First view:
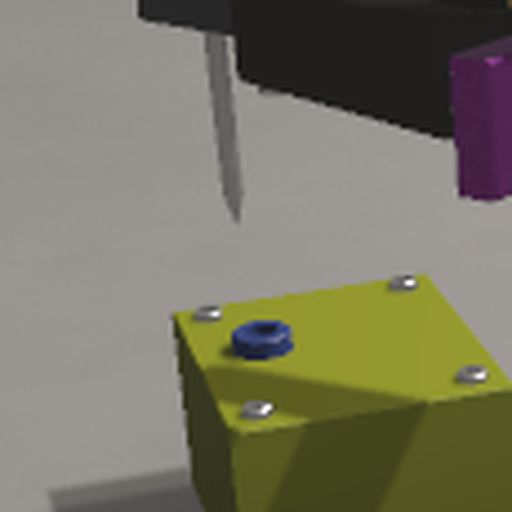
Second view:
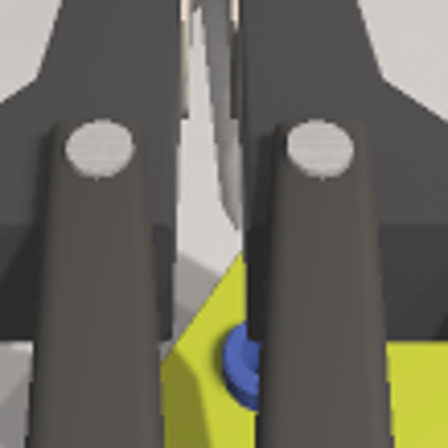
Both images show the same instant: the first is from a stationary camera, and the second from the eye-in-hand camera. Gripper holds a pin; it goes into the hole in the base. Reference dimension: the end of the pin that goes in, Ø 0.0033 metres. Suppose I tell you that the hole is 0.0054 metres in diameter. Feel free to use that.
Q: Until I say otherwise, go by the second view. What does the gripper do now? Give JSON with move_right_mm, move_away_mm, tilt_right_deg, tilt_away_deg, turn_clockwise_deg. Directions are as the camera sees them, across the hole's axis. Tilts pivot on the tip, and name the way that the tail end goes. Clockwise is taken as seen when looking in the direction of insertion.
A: {"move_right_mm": 2.6, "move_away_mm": -0.1, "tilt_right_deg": 3, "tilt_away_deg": 3, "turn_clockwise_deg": 0}

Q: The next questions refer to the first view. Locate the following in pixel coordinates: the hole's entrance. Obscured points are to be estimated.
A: (261, 330)

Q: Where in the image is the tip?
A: (237, 223)

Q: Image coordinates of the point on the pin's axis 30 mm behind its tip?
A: (215, 40)

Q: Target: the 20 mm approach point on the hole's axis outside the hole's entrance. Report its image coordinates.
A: (248, 213)

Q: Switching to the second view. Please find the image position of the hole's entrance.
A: (262, 352)

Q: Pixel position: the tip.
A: (238, 231)

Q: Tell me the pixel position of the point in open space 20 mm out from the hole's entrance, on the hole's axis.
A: (260, 226)

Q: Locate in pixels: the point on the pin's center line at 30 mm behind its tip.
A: (218, 26)

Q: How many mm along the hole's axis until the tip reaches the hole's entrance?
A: 19.1 mm

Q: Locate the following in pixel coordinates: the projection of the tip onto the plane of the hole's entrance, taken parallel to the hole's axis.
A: (241, 351)

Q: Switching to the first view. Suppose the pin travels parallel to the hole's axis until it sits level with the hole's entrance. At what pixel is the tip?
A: (249, 335)
